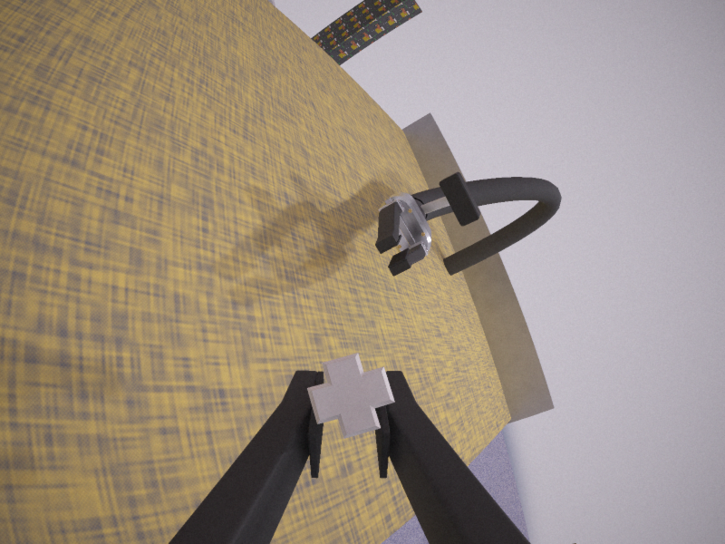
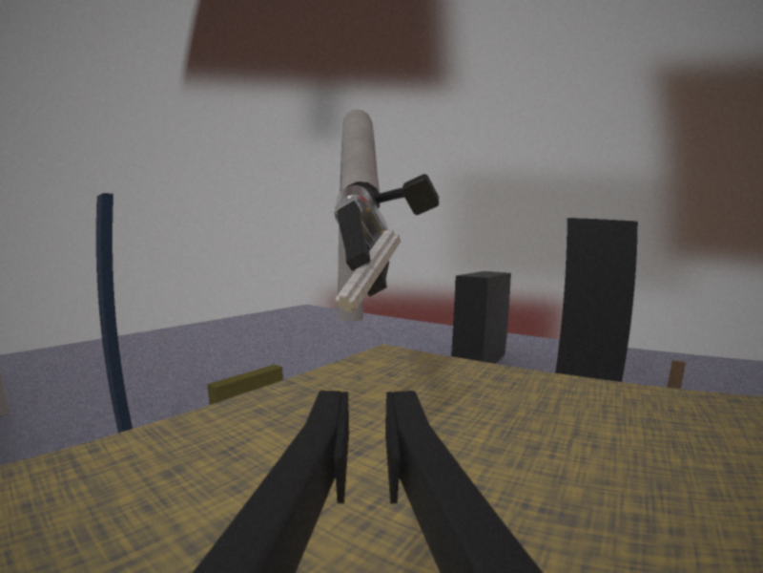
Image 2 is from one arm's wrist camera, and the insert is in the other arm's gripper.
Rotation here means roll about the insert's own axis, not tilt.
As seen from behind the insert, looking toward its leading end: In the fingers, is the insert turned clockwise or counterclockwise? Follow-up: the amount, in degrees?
16 deg counterclockwise
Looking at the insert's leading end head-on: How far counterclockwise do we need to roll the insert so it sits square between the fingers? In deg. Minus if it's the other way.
+16
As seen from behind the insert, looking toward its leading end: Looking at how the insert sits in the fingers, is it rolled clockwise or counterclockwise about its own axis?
counterclockwise
